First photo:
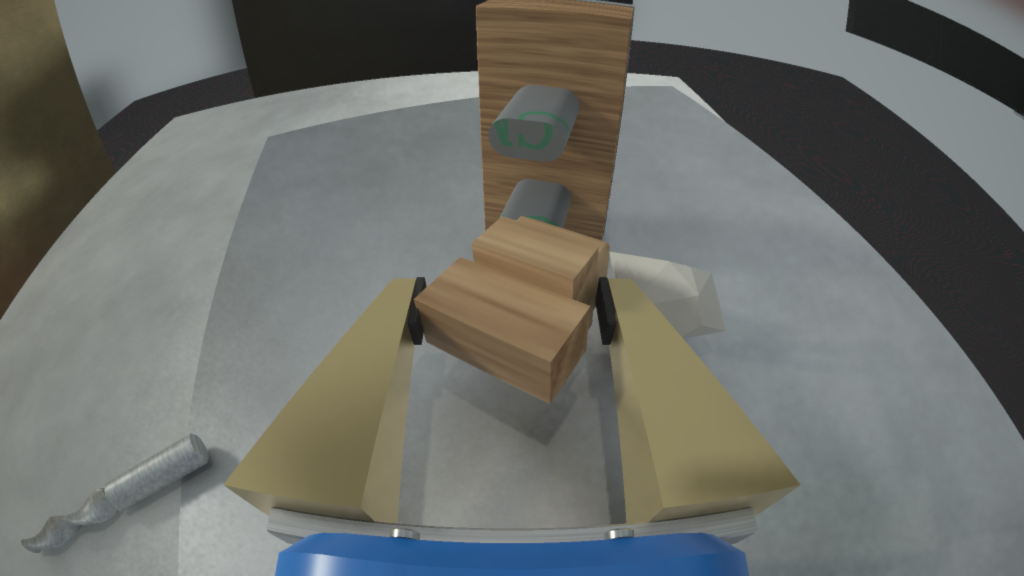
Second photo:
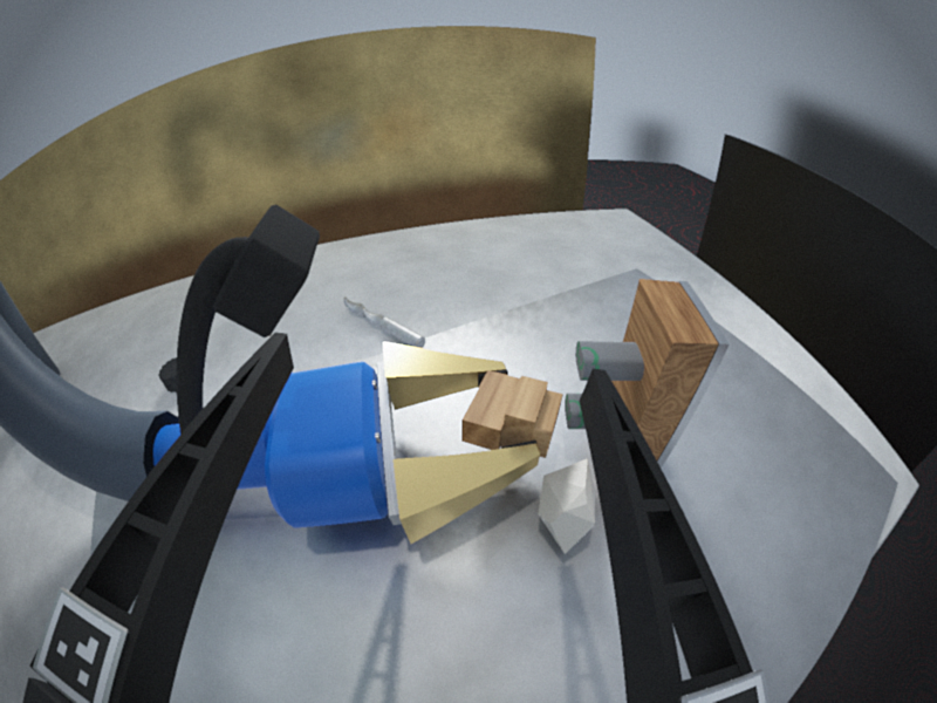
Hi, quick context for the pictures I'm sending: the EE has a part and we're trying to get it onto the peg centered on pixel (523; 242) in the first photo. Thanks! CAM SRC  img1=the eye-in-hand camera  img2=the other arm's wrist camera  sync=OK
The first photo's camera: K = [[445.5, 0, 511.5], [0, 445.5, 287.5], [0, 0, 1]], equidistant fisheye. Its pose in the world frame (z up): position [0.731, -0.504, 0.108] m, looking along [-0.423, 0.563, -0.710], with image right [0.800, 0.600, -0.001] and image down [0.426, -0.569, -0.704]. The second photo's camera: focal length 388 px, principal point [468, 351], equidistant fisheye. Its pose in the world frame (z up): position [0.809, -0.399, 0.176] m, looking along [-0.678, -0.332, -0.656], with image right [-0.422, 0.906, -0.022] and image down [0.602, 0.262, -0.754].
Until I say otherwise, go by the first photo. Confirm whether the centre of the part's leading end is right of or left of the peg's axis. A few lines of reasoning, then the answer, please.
Leading end at [563, 255], peg at [523, 242]
Gap along the axis ≈ 9.3 mm
Pushed straight on, it lands at [568, 236]
Its miss has a component of 40.3 px right
Scale that way ≈ 3.05 px/mm
Offset = 40.3 / 3.05 = 13.2 mm
Answer: Right

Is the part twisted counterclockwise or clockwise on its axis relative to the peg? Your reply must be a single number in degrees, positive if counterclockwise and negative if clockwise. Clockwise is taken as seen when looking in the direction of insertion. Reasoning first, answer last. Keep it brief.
Across its leading end, its midline runs from [521, 241] to [607, 270]
Matched to the peg, that would run from [521, 238] to [607, 273]
So it's rolled about 4° counterclockwise
Answer: 4

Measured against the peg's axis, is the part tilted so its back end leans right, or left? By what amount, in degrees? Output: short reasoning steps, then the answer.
Leading end at [563, 255]
30 mm back along its center line: [509, 316]
If it were straight, that would be at [541, 328]
The difference has a component of 34.0 px left
At about 3.82 px/mm, that's 34.0 / 3.82 = 8.9 mm
Its back end leans asin(8.9 / 30) = 17° that way, so its leading end points right
Answer: Left, 17°

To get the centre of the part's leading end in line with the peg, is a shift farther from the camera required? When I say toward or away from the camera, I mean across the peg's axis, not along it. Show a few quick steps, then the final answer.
The first photo: leading end at [563, 255], peg at [523, 242]
The second photo: leading end at [555, 425], peg at [567, 411]
Let g be the gap along the axis, d the offset away from the first photo's camera, and s the offset to the right in the first photo
s ≈ 13.2 mm
In the first photo it looks -0.8 mm out along the axis: 0.66 g + 0.75 d - 0.05 s = -0.8
In the second photo it looks 6.4 mm out along the axis: 0.98 g + 0.17 d - 0.1 s = 6.4
Solving: g = 9.3 mm, d = -8.4 mm
Answer: Yes

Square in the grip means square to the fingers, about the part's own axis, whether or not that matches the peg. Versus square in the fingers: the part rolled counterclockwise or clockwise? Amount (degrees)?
Counterclockwise, 4°

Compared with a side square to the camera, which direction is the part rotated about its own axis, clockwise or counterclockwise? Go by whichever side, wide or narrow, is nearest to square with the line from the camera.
Counterclockwise
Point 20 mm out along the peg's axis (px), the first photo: [507, 282]
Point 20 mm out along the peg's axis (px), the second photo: [531, 410]
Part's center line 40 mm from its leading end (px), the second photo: [481, 406]
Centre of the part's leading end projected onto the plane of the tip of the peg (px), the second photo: [572, 425]

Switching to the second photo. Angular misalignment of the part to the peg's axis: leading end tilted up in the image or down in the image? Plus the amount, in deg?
Down, 14°

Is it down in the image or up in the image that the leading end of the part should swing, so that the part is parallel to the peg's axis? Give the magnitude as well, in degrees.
Up, 14°
